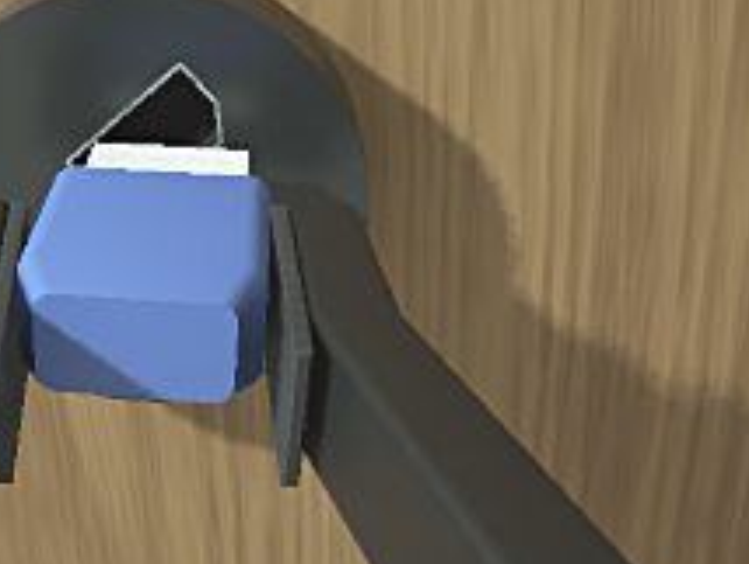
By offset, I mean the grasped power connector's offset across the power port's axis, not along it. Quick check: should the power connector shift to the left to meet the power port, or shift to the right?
It should shift to the left.
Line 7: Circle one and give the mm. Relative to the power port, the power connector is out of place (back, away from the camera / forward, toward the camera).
Back, away from the camera, 2.7 mm
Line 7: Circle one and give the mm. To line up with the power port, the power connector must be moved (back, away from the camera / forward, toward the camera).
Forward, toward the camera, 2.7 mm
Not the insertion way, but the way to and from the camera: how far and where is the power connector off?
2.7 mm too far from the camera
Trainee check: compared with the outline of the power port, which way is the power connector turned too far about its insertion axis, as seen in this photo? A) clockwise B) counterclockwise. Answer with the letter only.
A
